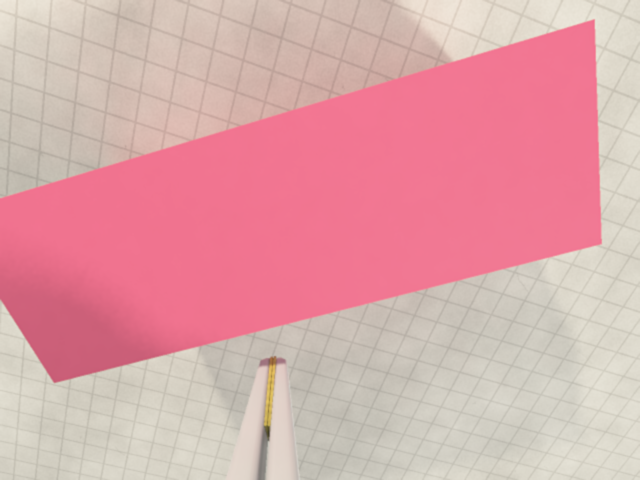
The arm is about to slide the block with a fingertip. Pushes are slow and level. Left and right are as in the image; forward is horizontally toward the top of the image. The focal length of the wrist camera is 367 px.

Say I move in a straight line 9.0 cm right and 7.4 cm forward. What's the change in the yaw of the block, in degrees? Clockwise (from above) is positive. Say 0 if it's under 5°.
-12
